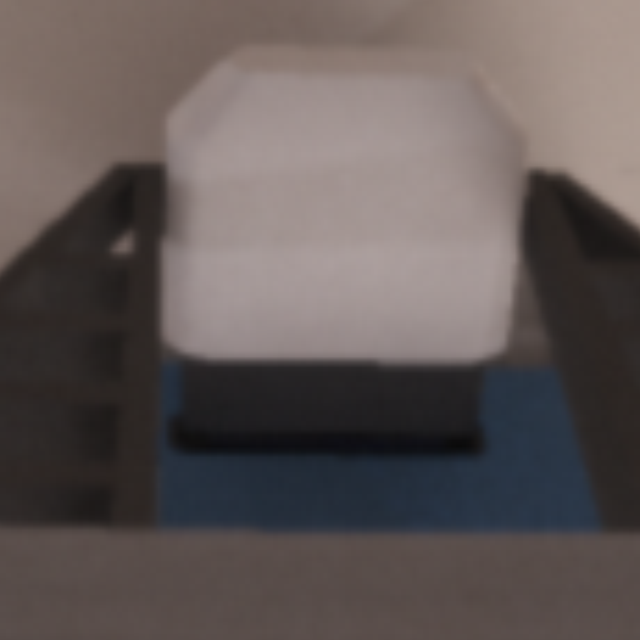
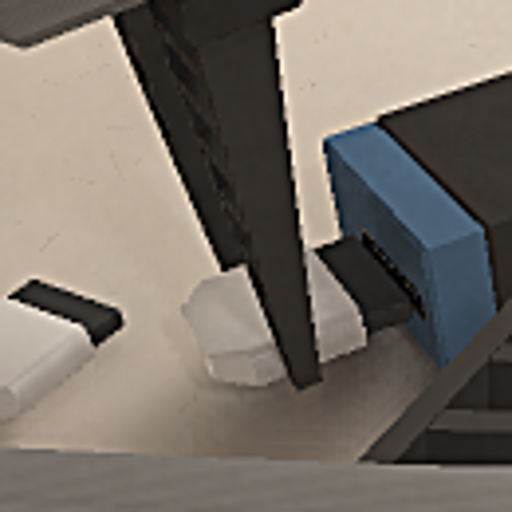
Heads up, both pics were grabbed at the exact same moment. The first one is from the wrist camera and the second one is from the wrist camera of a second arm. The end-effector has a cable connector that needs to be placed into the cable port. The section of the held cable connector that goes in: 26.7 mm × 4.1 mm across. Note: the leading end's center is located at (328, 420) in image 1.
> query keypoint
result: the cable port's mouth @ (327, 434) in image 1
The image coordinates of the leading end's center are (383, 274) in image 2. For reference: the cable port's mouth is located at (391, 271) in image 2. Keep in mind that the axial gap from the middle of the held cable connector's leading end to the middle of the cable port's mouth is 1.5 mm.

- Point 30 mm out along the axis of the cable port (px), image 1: (348, 137)
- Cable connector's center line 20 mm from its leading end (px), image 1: (343, 227)
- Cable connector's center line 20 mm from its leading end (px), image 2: (278, 313)
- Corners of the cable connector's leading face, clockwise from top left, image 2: (353, 232), (411, 299), (415, 319), (357, 251)
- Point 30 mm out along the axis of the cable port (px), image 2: (233, 329)
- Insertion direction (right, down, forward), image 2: [0.88, -0.33, 0.34]
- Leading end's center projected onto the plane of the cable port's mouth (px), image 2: (391, 271)
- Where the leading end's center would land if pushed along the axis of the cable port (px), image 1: (327, 434)
